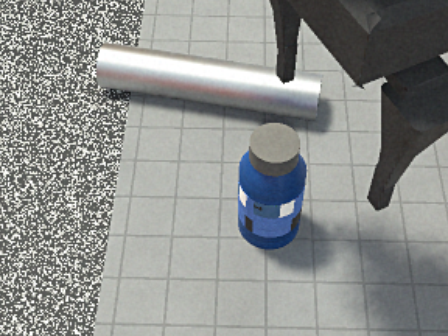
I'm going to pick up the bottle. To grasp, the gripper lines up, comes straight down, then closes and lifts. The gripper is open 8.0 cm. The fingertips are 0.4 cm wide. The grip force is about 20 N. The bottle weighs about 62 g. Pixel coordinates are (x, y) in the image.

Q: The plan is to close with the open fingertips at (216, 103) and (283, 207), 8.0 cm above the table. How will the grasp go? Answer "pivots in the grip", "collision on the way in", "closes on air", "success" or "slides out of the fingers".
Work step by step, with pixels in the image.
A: Way in: clear.
The fingers overlap it by 0.3 cm from their tips.
They meet a corner or a slope.
That's too steep for friction to hold.
Answer: slides out of the fingers
